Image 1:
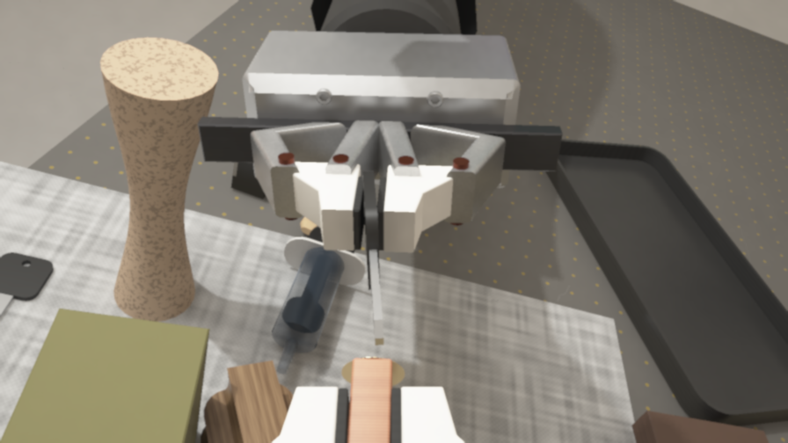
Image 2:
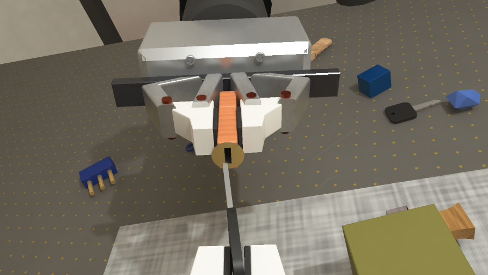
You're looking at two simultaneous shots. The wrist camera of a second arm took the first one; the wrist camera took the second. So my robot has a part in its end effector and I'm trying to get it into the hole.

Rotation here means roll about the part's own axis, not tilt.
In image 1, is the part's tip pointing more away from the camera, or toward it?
toward

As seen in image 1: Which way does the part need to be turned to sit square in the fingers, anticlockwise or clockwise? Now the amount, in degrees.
clockwise, 1°
